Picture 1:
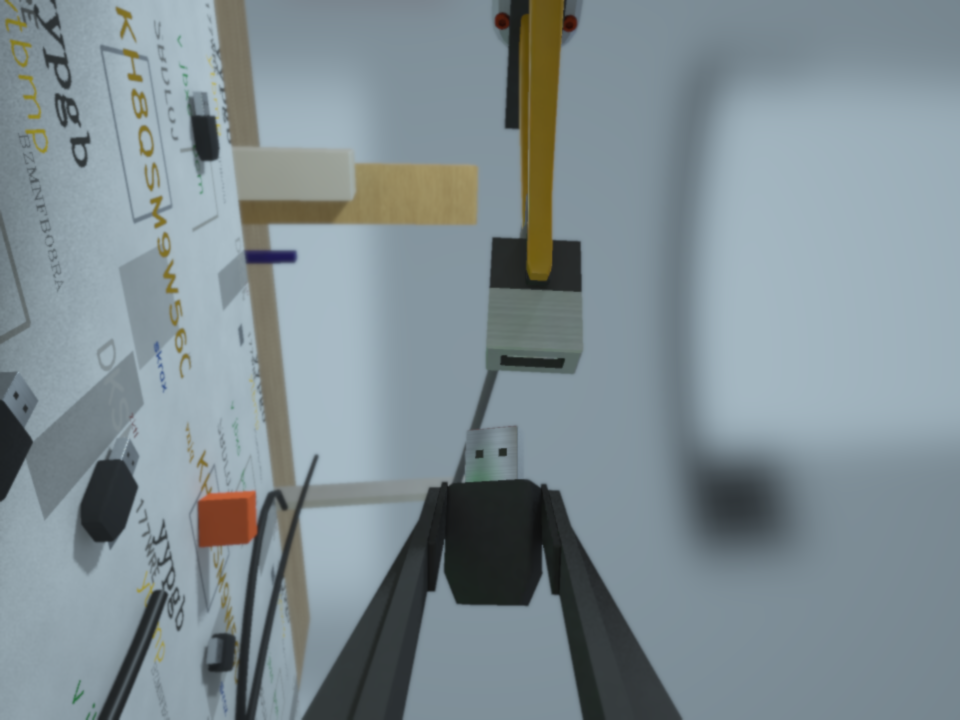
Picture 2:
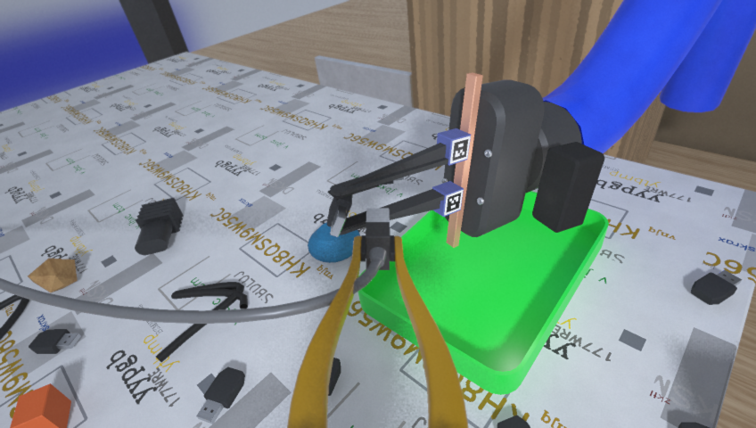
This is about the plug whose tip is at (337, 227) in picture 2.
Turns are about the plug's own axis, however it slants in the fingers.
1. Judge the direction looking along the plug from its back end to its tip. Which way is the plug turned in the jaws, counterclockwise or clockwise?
Counterclockwise
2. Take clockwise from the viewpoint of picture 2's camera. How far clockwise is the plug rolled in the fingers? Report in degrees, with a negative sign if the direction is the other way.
21
